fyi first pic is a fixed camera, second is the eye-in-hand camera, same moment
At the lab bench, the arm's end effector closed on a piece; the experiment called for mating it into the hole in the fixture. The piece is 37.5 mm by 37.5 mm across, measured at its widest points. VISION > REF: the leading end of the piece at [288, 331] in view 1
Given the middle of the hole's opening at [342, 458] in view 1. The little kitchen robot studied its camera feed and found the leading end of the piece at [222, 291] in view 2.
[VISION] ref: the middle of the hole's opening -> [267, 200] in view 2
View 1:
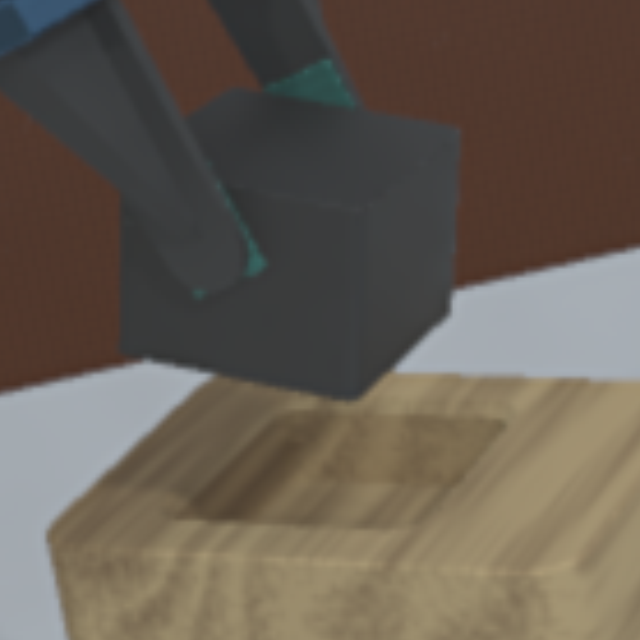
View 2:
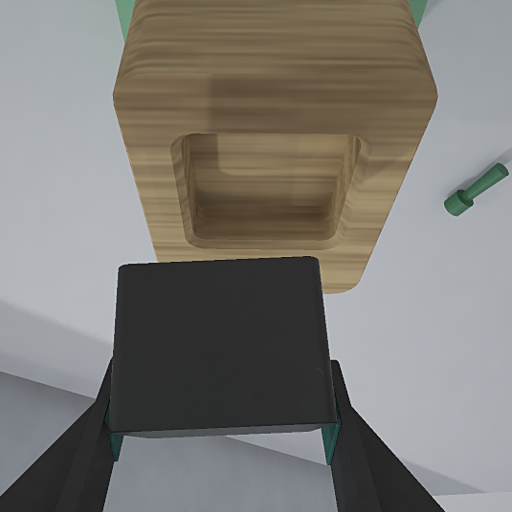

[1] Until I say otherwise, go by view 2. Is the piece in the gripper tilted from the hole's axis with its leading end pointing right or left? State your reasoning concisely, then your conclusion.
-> Leading end at [222, 291]
20 mm back along its center line: [225, 385]
If it were straight, that would be at [219, 381]
The difference has a component of 5.3 px right
At about 5.0 px/mm, that's 5.3 / 5.0 = 1.1 mm
Its back end leans asin(1.1 / 20) = 3° that way, so its leading end points left
Answer: Left
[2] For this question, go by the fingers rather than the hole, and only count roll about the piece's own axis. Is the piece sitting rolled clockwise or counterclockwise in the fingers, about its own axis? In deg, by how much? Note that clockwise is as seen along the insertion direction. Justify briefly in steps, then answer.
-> Across its leading end, its midline runs from [137, 295] to [308, 288]
Square in the fingers, that would run from [136, 294] to [307, 289]
So it's rolled about 2° counterclockwise
Answer: 2° counterclockwise
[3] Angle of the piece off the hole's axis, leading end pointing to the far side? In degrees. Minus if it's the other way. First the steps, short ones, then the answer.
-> If it were straight, the piece would be seen about 62° from end-on
It's seen about 72° from end-on
Its back end leans 72 - 62 = 10° to the far side, so its leading end points to the near side
Answer: -10
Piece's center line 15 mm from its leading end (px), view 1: [291, 236]
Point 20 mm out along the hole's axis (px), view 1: [321, 337]
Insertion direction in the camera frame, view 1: [0.11, 0.93, 0.36]
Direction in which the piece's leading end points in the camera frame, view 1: [-0.08, 0.93, 0.36]
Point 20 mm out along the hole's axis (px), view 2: [268, 269]
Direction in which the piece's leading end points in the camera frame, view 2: [-0.04, -0.92, 0.38]
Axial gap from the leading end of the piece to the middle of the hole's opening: 25.5 mm
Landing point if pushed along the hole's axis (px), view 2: [226, 201]
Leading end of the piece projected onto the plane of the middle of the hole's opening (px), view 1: [315, 488]
